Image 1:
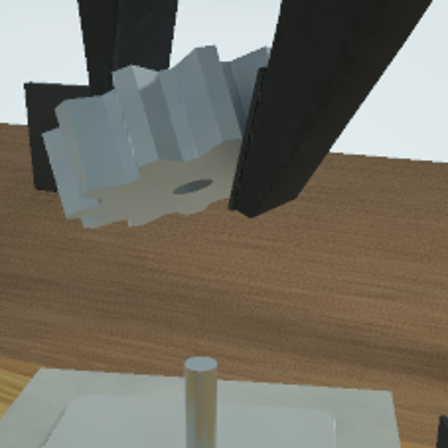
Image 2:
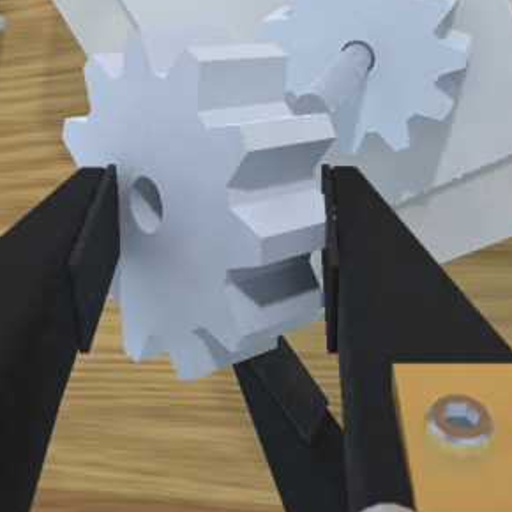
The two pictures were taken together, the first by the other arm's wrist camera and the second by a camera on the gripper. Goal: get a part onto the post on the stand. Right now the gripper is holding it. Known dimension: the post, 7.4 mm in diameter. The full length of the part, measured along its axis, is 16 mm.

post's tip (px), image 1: (200,363)
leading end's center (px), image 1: (193,186)
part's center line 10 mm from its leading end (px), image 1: (179,138)
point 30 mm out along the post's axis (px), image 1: (200,230)
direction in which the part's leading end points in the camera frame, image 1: [0.28, 0.96, 0.01]
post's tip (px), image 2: (310,111)
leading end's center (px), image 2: (230,187)
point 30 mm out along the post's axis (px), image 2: (259,168)
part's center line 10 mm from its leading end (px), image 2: (179,197)
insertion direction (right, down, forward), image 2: [0.32, -0.31, 0.89]
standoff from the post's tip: 38.6 mm
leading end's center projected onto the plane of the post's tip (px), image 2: (301,110)
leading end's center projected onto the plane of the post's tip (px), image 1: (194,361)
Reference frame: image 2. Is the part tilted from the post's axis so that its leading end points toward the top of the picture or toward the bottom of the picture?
down
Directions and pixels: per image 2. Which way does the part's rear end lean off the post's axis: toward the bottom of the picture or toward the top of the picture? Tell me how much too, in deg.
up, 8.1°
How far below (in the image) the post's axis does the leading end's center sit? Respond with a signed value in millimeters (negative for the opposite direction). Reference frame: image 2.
0.0
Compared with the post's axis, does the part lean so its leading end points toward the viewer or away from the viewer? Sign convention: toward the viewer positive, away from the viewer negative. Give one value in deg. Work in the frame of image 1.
26.5
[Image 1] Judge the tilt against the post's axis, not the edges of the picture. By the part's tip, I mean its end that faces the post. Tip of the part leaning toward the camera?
Yes
